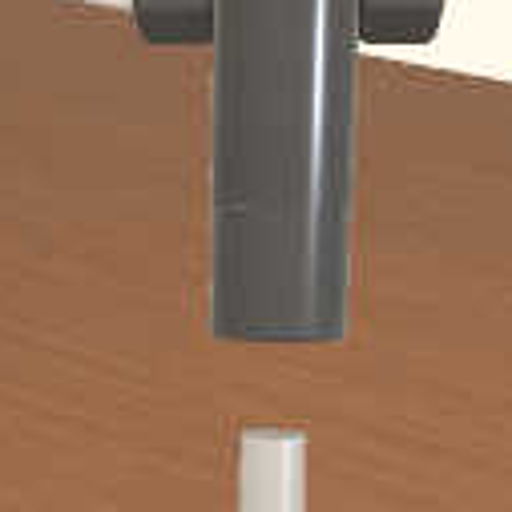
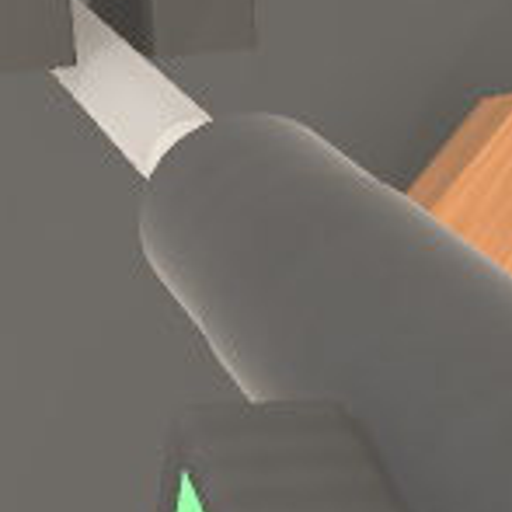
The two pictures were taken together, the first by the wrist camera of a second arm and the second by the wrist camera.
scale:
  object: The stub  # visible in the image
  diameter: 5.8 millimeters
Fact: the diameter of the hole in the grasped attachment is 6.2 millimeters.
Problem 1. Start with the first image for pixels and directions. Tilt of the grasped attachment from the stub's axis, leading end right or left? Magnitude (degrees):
0°
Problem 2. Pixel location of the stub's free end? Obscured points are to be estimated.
(273, 434)
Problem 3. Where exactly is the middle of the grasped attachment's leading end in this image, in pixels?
(277, 337)
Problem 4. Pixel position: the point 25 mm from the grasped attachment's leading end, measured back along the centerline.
(285, 52)
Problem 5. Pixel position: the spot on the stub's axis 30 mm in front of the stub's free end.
(283, 97)
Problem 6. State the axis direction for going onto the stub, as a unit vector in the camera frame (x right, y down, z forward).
[-0.02, 1.00, 0.09]
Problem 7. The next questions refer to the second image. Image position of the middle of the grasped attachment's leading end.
(241, 210)
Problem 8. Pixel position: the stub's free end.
(193, 163)
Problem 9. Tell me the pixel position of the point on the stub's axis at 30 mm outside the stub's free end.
(412, 383)
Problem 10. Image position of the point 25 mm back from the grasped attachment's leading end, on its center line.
(452, 418)
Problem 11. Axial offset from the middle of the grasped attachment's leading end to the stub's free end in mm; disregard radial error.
9 mm
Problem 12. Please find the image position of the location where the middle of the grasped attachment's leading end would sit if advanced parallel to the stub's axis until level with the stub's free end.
(191, 161)
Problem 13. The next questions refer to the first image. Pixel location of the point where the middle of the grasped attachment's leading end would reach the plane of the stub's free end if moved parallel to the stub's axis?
(274, 434)
